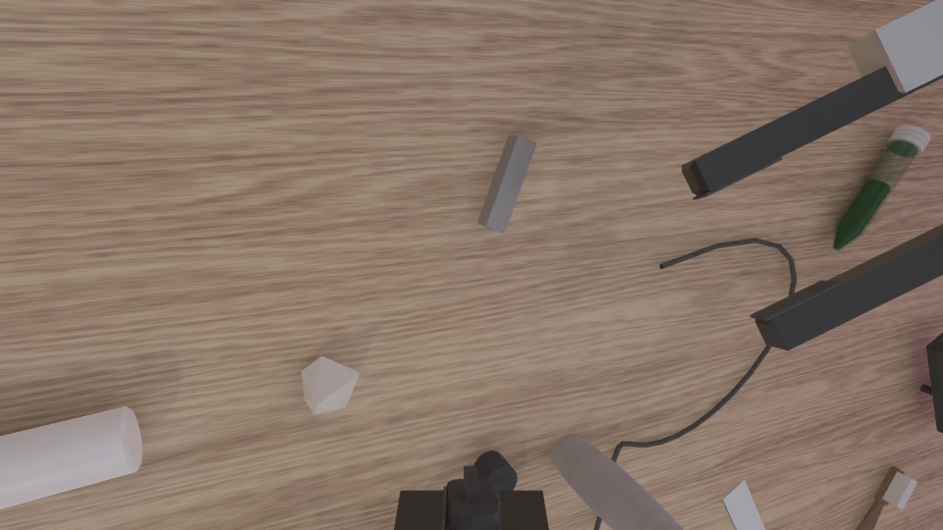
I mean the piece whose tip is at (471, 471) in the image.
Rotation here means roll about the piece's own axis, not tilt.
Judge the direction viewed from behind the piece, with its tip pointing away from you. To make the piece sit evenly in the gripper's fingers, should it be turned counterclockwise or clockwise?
Counterclockwise
